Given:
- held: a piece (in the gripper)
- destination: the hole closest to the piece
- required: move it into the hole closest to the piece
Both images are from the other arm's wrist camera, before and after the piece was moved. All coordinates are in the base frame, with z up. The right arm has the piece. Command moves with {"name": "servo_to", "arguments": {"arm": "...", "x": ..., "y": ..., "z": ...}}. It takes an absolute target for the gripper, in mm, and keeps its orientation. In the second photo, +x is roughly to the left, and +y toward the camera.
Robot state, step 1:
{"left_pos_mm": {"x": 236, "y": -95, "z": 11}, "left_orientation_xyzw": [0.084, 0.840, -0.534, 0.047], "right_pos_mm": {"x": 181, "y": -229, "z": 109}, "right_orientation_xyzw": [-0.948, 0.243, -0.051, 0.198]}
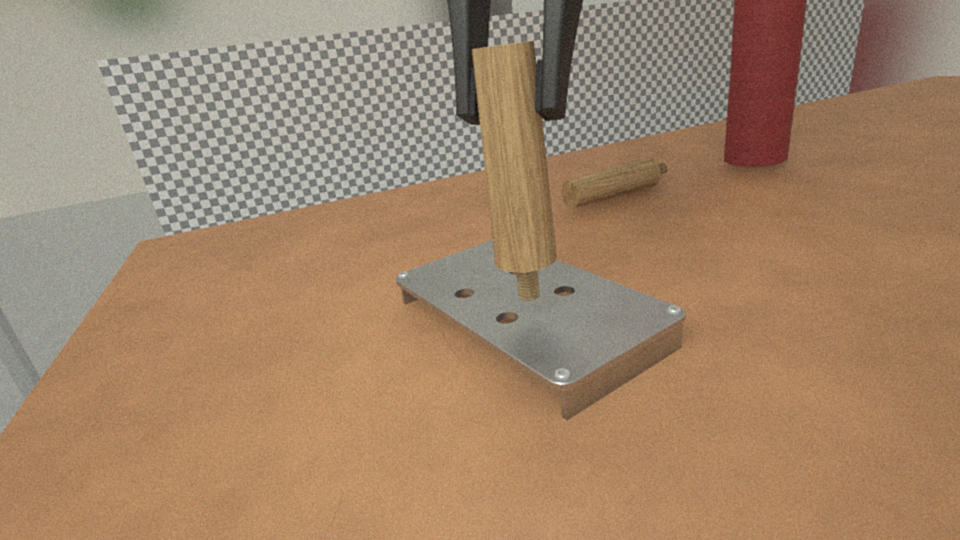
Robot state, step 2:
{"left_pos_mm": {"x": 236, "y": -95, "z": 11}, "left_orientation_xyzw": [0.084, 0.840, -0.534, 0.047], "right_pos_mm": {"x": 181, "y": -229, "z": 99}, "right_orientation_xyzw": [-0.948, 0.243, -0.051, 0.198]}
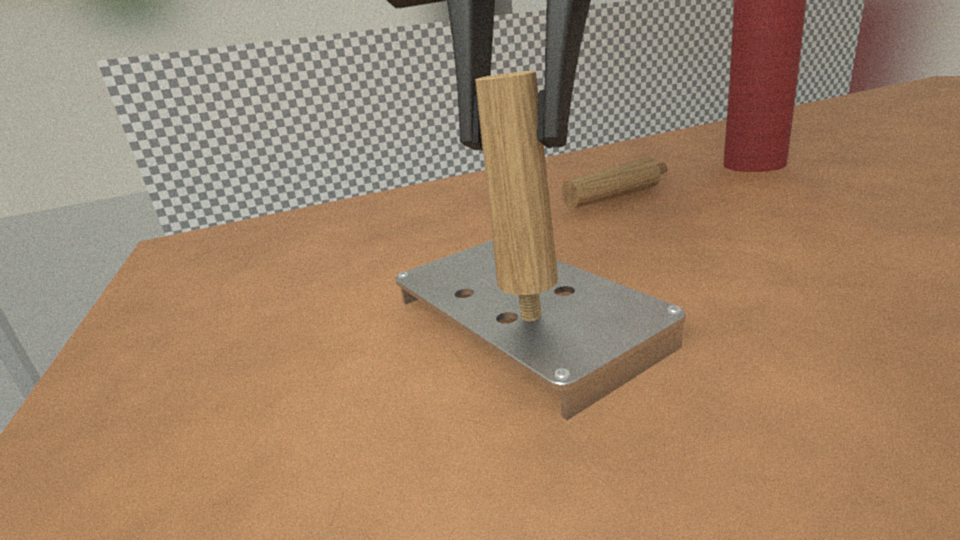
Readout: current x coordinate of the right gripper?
181
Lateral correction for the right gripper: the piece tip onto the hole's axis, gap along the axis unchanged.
{"name": "servo_to", "arguments": {"arm": "right", "x": 192, "y": -232, "z": 99}}
